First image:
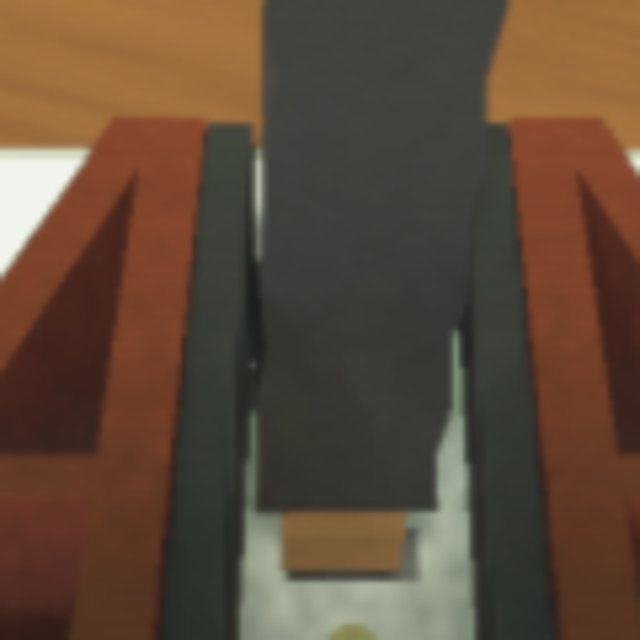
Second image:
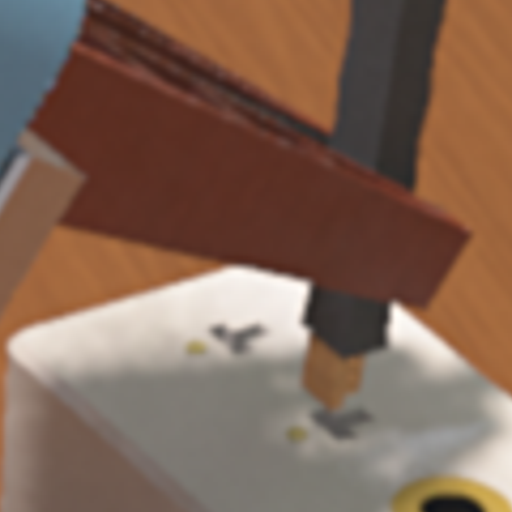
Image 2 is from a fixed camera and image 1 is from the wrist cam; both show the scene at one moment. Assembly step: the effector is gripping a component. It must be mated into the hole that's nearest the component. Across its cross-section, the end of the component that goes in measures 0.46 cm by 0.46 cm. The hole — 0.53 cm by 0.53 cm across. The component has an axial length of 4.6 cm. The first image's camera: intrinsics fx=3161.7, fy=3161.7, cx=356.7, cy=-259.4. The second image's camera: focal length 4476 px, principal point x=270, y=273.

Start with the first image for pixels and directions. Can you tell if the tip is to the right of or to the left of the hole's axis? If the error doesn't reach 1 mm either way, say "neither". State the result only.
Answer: neither
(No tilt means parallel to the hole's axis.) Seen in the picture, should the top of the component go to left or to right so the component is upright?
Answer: left
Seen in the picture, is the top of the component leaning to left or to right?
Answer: right
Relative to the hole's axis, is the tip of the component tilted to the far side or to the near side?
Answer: near side
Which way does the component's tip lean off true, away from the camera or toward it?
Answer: Toward
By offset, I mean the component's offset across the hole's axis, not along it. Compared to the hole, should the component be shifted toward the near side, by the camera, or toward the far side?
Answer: Toward the far side, 1.1 mm.
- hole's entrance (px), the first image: x=352, y=517
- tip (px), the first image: x=338, y=516
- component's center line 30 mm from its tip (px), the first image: x=369, y=124
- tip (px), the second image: x=334, y=393
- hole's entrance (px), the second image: x=345, y=420
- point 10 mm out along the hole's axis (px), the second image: x=354, y=329
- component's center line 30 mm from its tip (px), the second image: x=380, y=111
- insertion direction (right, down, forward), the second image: [-0.07, 0.85, 0.52]
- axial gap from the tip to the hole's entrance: 0.0030 m
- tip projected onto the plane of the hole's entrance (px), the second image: x=332, y=421
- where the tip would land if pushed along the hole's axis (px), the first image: x=338, y=544
